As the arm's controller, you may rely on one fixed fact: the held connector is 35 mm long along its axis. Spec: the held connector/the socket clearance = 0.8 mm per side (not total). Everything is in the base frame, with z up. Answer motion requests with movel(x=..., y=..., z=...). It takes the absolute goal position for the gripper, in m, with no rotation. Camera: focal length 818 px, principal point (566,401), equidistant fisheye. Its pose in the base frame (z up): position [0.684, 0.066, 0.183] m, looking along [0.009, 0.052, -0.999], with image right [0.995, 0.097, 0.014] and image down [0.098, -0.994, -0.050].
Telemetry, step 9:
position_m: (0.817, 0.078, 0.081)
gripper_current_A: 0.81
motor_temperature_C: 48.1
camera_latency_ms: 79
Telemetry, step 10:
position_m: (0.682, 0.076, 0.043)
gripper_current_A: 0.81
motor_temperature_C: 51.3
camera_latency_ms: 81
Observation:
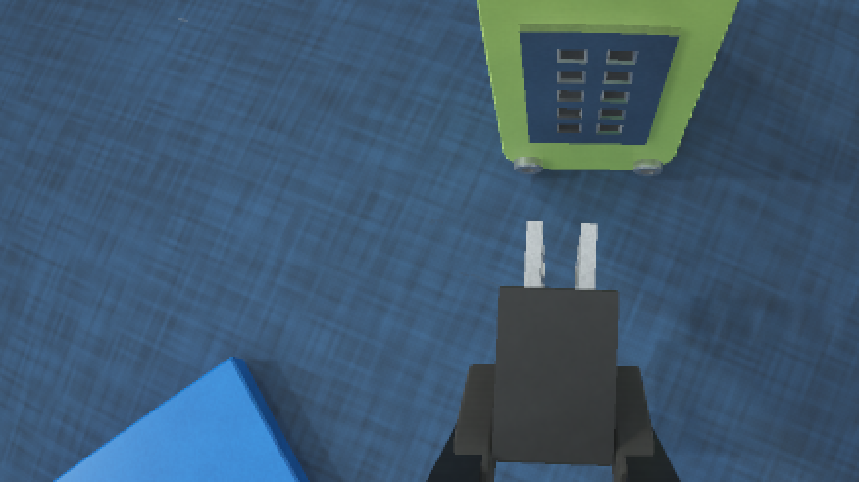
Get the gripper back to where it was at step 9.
movel(x=0.817, y=0.078, z=0.081)
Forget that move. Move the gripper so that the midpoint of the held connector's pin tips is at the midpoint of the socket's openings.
movel(x=0.685, y=0.105, z=0.041)
